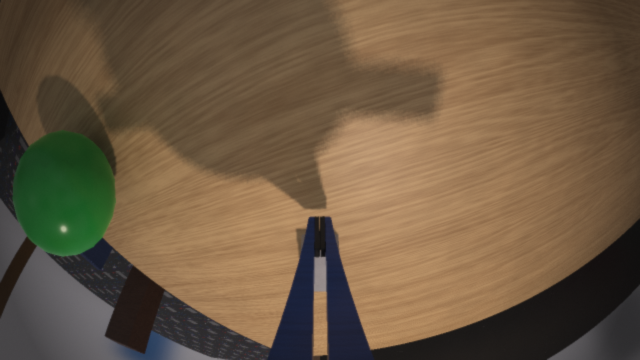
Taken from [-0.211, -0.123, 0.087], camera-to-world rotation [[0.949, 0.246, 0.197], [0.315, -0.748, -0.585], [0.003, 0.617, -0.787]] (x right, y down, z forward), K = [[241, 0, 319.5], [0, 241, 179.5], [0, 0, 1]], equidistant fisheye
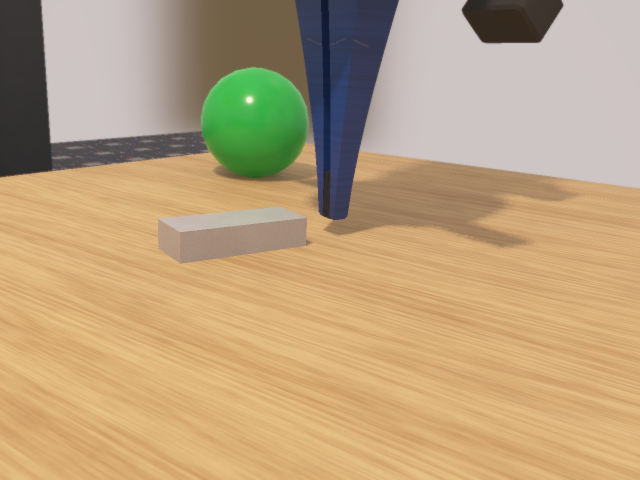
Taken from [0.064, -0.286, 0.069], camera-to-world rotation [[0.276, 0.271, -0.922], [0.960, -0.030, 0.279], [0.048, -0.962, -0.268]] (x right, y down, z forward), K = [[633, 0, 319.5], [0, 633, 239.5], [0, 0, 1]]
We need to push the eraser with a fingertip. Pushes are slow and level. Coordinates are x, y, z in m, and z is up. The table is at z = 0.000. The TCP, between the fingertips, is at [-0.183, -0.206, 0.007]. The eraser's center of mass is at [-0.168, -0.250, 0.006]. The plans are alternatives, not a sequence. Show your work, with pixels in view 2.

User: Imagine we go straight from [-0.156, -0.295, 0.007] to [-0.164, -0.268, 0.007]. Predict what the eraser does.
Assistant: Center of mass: [234, 232]
Path: [110, 242] to [187, 233]
Looking along the push, its line passes 0.001 m left of the center of mass.
That leaves almost no lever to turn it.
Answer: It slides along with almost no turn.

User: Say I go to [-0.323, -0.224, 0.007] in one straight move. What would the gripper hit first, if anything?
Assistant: Path of the gripper's tip: [332, 217] to [238, 163]
Height above the table: 0.007 m to 0.007 m
After 0.098 m, a finger hits the ball at [261, 126].
Answer: The ball

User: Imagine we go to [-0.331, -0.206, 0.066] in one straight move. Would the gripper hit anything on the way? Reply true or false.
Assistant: Path of the gripper's tip: [332, 217] to [267, 67]
Height above the table: 0.007 m to 0.066 m
After 0.116 m, a finger hits the ball at [275, 96].
Answer: true

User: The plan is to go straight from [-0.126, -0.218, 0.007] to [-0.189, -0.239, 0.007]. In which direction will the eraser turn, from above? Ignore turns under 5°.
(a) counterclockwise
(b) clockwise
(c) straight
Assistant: Center of mass: [234, 232]
Path: [349, 260] to [253, 216]
Looking along the push, its line passes 0.017 m right of the center of mass.
Pushing on the right turns it counterclockwise.
Answer: a

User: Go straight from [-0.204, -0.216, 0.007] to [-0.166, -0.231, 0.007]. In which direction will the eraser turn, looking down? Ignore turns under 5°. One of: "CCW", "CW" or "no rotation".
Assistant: Center of mass: [234, 232]
Path: [298, 206] to [284, 228]
Looking along the push, its line passes 0.019 m left of the center of mass.
Pushing on the left turns it clockwise.
Answer: CW
